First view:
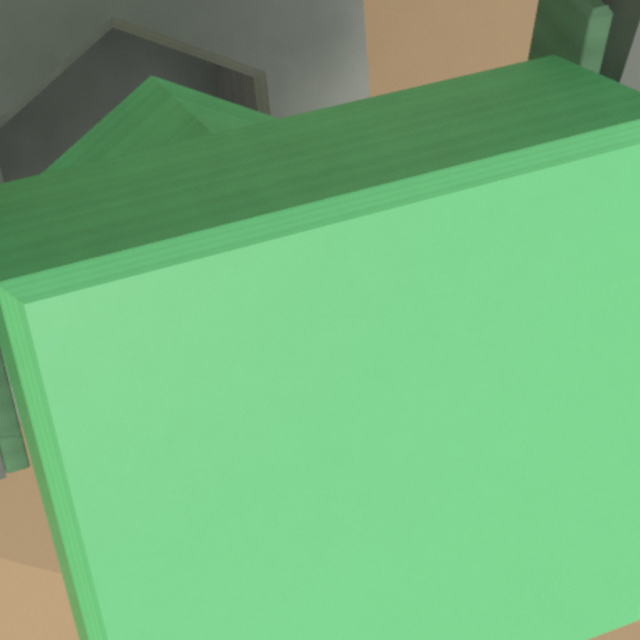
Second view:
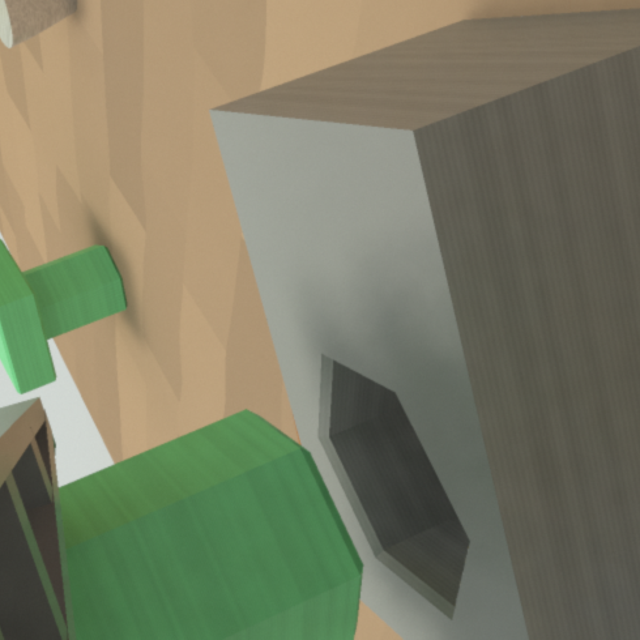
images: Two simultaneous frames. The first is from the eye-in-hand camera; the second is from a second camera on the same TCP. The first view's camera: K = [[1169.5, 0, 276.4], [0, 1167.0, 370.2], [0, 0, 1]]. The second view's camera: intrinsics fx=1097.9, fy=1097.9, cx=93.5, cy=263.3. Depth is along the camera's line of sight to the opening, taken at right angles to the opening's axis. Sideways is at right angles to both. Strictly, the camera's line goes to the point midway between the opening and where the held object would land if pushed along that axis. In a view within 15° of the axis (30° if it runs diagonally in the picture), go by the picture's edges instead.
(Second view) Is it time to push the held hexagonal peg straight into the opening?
Yes. It's lined up and straight, so push it straight in.

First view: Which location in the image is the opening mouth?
(142, 181)

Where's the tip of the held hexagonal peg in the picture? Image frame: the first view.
(172, 217)

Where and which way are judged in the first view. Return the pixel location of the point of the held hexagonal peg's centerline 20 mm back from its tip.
(242, 306)

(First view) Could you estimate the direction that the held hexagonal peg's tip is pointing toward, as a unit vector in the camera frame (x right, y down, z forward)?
[-0.35, -0.46, 0.82]

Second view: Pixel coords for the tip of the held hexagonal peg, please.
(307, 517)

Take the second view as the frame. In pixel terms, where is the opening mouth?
(384, 482)

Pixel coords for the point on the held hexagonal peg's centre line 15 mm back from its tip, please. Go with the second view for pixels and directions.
(188, 570)

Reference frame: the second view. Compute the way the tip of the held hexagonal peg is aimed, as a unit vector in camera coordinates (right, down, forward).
[0.92, -0.34, 0.20]

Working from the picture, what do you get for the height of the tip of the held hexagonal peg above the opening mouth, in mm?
10.1

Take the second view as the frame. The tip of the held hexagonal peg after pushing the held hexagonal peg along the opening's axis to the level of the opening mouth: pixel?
(384, 483)

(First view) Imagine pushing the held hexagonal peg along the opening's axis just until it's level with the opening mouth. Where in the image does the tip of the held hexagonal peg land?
(143, 182)

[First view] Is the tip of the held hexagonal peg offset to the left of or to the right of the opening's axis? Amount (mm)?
0.1 mm right
